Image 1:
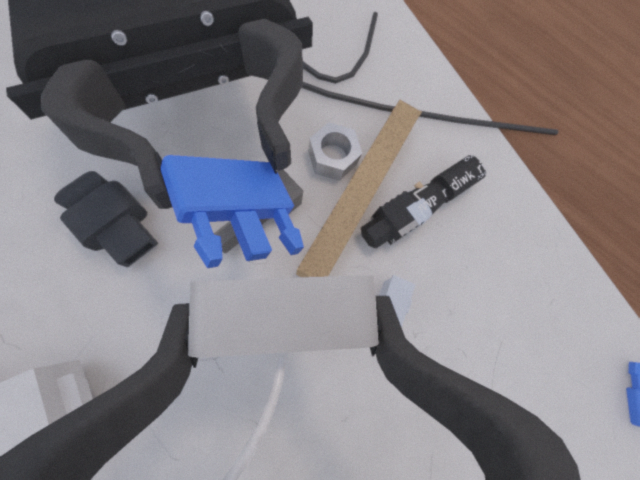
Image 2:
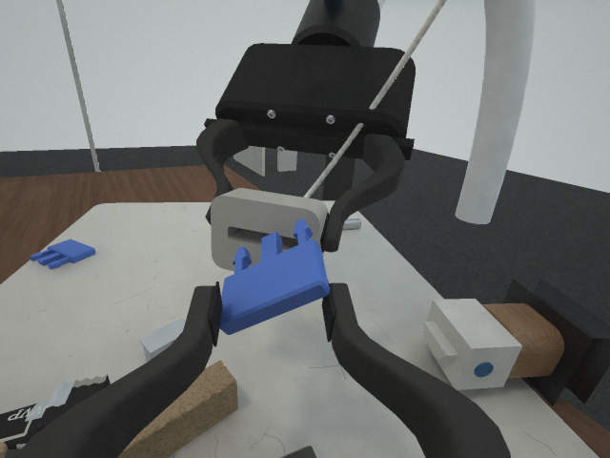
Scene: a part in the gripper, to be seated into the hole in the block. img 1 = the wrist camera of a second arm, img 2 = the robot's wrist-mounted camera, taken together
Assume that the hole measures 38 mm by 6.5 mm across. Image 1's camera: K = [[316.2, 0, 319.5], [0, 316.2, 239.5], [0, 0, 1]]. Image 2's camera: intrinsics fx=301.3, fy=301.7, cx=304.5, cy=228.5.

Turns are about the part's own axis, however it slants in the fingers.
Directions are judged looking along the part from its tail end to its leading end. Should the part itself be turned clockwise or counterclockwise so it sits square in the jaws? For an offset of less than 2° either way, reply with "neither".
clockwise
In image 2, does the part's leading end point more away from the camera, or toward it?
away
